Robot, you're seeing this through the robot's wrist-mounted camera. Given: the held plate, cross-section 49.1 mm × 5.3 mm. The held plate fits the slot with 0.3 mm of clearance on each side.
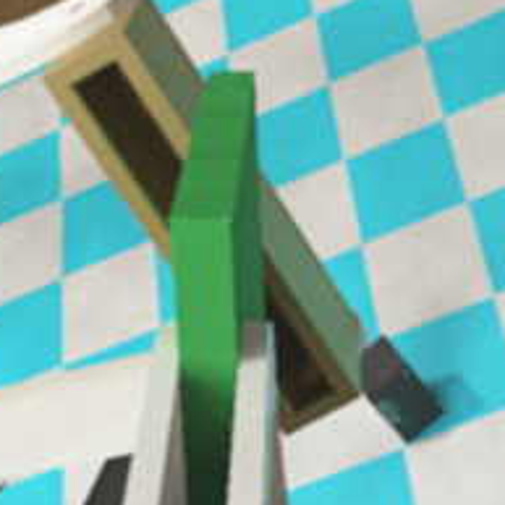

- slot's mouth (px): [208, 245]
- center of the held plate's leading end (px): [240, 265]
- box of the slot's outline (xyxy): [72, 62, 333, 412]
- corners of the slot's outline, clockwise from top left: [72, 86], [115, 62], [333, 391], [292, 412]
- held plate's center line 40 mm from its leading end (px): [218, 445]
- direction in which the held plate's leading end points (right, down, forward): [-0.04, -0.31, 0.95]
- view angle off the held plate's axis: 24.6°
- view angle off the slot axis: 23.9°
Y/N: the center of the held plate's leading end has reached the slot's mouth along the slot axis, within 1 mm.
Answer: yes
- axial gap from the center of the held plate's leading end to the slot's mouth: 0.4 mm
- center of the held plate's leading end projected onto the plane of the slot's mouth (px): [241, 264]
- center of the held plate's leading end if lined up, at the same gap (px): [207, 246]
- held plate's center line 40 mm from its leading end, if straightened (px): [218, 445]
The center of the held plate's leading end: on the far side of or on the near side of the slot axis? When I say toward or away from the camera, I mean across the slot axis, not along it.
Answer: far side
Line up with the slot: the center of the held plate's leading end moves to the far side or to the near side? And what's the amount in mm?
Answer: near side, 1.9 mm
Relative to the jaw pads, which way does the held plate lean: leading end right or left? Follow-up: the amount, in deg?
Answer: 0.0°
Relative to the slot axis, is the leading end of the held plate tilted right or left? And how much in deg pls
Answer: 0.0°
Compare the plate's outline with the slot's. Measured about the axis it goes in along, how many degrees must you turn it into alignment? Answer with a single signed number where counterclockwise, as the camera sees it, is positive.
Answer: +29.1 degrees
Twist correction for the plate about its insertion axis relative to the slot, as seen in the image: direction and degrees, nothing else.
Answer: counterclockwise 29.1°
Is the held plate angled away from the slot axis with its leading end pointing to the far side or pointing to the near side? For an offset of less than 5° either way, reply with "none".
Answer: none
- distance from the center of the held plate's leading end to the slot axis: 4.6 mm
